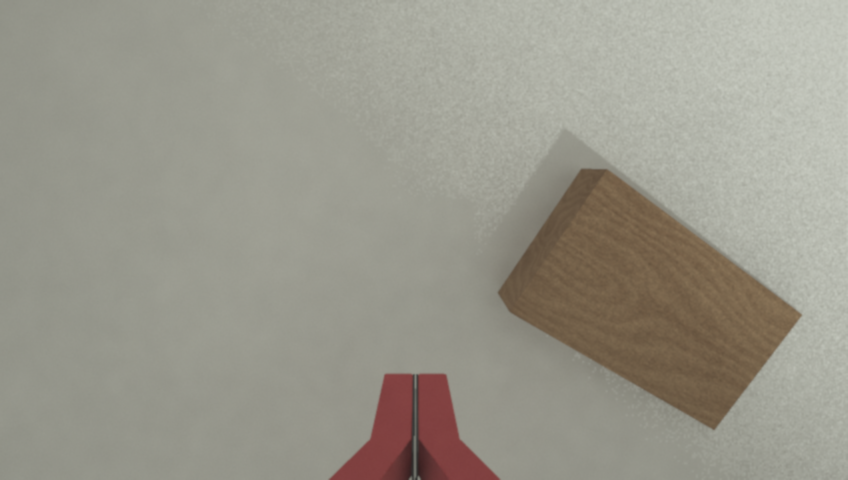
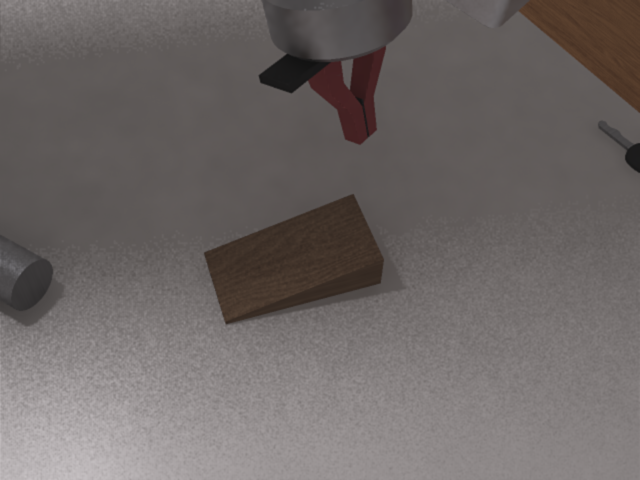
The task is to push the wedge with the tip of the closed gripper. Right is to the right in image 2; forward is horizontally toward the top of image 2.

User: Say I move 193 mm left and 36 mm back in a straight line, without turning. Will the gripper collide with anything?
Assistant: No
